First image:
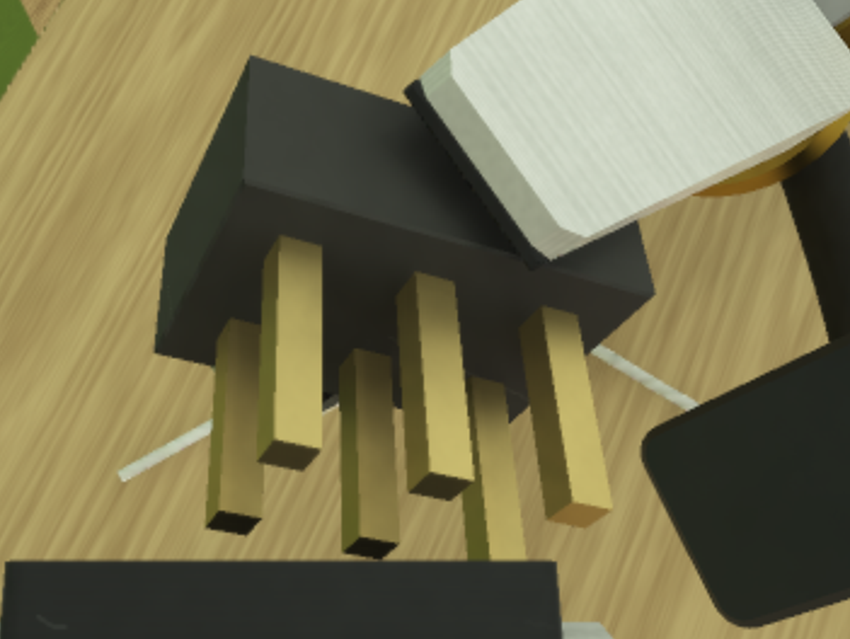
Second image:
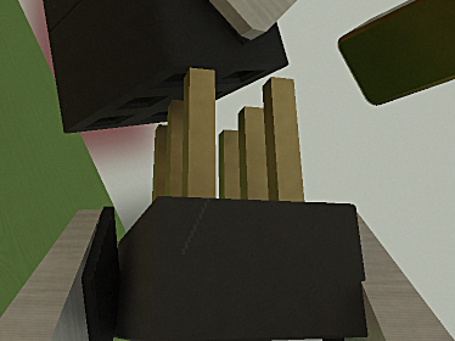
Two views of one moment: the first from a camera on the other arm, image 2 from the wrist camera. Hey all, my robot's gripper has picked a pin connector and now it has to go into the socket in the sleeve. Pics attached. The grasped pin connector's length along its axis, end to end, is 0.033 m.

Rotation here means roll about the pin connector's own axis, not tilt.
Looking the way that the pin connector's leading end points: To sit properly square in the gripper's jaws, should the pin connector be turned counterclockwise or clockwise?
counterclockwise

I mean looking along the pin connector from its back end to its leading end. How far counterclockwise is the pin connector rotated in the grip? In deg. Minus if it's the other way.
-15.9
